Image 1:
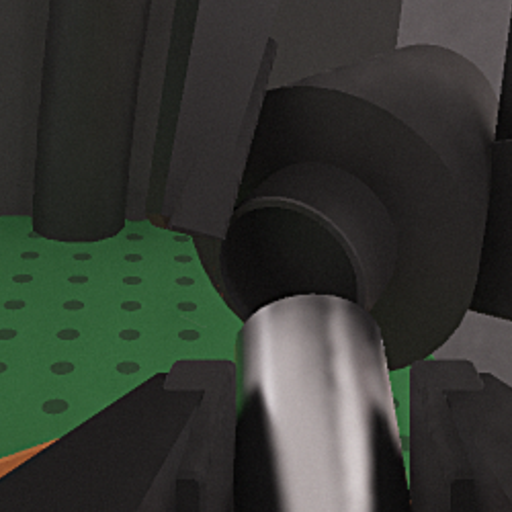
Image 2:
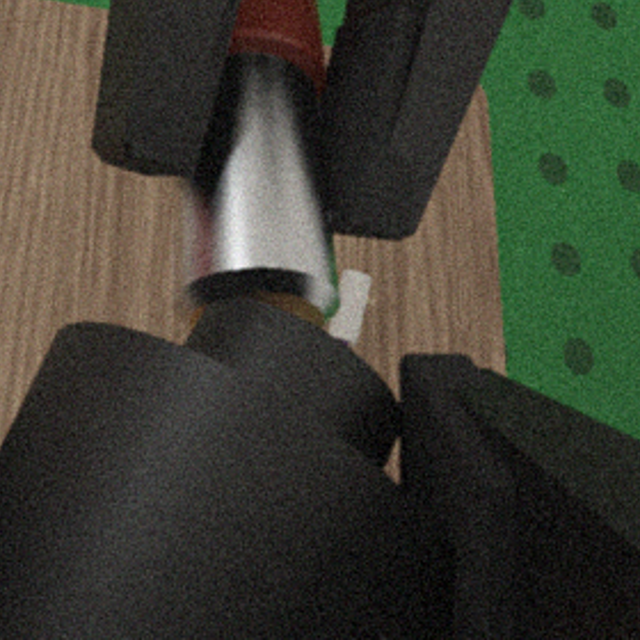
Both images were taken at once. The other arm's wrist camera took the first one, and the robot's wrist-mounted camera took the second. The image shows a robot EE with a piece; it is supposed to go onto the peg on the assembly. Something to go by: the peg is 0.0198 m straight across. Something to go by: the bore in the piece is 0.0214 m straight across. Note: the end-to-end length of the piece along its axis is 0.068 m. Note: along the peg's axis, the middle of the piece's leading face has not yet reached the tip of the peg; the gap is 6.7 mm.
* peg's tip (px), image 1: (307, 336)
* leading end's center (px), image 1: (286, 277)
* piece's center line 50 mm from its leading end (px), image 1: (399, 146)
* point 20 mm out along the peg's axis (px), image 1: (299, 236)
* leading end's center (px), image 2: (299, 368)
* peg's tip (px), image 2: (257, 322)
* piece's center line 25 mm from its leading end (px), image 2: (183, 591)
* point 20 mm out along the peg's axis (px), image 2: (266, 507)
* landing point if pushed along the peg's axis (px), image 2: (294, 310)
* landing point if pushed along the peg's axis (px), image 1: (288, 313)

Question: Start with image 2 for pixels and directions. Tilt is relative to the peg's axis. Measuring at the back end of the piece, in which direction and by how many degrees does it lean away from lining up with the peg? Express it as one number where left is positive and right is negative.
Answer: +30°

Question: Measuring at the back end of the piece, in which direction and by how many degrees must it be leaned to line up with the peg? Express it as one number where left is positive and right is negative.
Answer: -30°

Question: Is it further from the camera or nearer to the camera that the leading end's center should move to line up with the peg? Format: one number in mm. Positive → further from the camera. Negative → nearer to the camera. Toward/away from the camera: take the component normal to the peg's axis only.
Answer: 2.7

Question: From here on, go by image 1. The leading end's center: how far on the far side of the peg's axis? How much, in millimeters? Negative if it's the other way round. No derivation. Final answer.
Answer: -4.6
